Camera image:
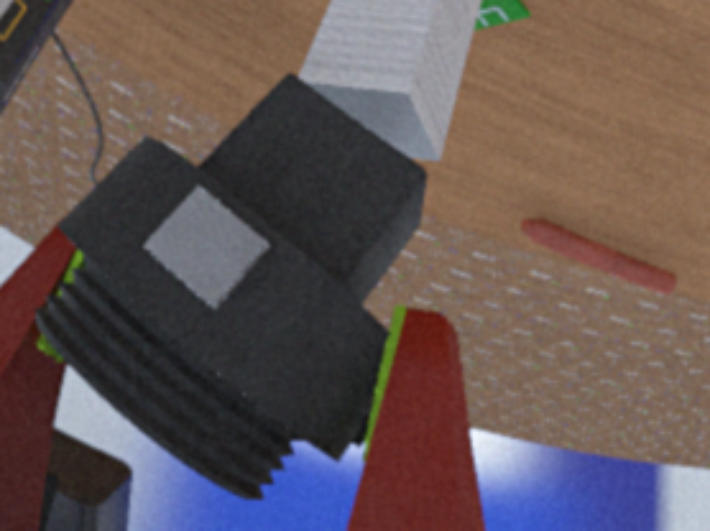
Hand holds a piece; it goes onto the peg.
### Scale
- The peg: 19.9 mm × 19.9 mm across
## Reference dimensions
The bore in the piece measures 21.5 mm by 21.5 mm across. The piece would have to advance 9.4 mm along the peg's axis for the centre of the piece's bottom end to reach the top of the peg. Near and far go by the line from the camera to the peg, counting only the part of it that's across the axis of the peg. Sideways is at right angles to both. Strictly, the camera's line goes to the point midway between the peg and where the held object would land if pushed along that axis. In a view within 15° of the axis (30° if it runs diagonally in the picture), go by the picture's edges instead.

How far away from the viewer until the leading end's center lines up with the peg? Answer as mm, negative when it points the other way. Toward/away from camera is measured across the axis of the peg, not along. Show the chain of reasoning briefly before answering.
Leading end at (356, 154), peg at (369, 123)
Gap along the axis ≈ 9.4 mm
Pushed straight on, it lands at (371, 107)
Its miss has a component of 15.9 px toward the viewer
Scale that way ≈ 2.98 px/mm
Offset = 15.9 / 2.98 = 5.3 mm
Final answer: +5.3
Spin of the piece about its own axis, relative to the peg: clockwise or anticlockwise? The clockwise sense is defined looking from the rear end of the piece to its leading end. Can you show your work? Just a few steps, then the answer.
Across its leading end, its midline runs from (292, 106) to (424, 201)
Matched to the peg, that would run from (298, 122) to (421, 187)
So it's rolled about 21° clockwise
Final answer: Clockwise
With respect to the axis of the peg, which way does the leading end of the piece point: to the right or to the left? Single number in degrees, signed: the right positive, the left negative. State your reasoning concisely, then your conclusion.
Leading end at (356, 154)
50 mm back along its center line: (157, 395)
If it were straight, that would be at (272, 459)
The difference has a component of 132.4 px to the left
At about 7.86 px/mm, that's 132.4 / 7.86 = 16.8 mm
Its rear end leans asin(16.8 / 50) = 20° that way, so its leading end points to the right
Final answer: +20
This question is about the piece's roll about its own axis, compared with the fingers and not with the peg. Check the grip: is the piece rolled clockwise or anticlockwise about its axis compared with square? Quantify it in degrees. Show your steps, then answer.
Across its leading end, its midline runs from (292, 106) to (424, 201)
Square in the fingers, that would run from (298, 122) to (421, 187)
So it's rolled about 21° clockwise
Final answer: Clockwise, 21°
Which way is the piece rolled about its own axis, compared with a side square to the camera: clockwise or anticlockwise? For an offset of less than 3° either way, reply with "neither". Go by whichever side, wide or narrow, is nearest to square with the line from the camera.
Anticlockwise
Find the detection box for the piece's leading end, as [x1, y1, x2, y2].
[287, 67, 429, 227]
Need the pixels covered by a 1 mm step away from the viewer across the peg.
2.9
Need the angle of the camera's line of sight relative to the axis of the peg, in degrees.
60°
